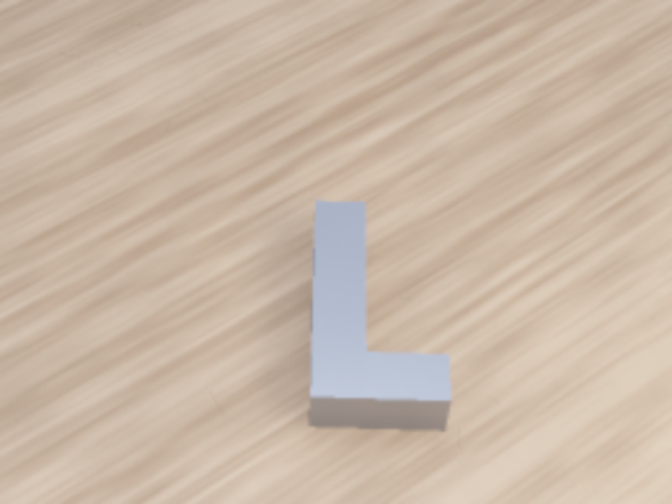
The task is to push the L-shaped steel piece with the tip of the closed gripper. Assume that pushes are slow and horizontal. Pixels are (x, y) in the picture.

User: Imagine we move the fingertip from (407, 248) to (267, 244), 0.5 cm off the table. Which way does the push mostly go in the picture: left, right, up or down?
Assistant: left

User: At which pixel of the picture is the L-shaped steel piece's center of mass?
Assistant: (354, 329)

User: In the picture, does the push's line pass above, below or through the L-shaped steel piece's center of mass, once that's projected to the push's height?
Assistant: Above it

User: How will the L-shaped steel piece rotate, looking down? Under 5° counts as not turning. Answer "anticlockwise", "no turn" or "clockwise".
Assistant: anticlockwise
